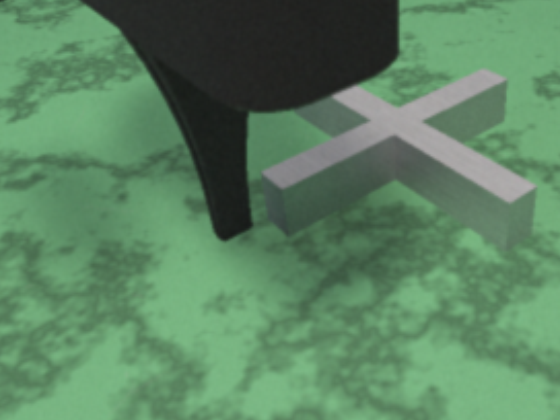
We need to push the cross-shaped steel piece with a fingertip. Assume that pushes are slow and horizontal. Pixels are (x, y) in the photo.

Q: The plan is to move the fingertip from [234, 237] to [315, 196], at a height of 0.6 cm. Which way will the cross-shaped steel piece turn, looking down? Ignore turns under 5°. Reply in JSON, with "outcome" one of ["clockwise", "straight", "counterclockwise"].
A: {"outcome": "straight"}
